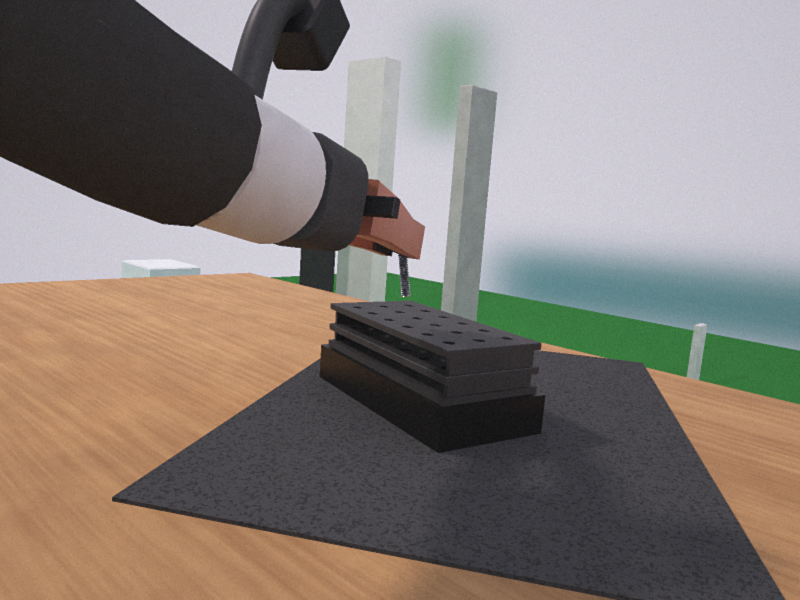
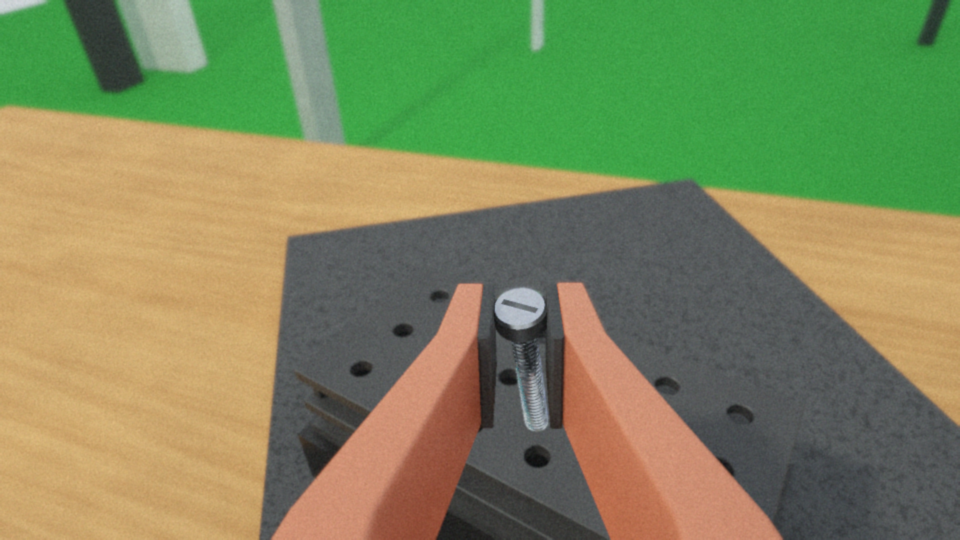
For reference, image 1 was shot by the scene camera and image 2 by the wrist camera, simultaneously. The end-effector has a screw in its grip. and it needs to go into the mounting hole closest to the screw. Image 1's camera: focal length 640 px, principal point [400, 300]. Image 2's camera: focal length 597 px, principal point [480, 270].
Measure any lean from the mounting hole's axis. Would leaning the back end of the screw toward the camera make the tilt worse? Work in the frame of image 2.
Yes

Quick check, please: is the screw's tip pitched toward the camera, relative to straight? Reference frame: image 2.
No

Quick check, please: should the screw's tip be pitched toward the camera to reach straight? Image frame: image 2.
Yes

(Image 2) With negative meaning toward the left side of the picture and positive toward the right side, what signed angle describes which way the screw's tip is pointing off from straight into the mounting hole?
+5°

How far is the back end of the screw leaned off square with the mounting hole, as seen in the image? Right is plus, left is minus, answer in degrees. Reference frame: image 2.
-5°

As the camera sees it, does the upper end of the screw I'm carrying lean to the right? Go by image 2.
No

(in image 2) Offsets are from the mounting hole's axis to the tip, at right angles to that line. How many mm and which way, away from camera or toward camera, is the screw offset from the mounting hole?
4.7 mm toward the camera.

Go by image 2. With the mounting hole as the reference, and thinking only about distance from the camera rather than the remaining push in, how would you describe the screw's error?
Closer to the camera than the target
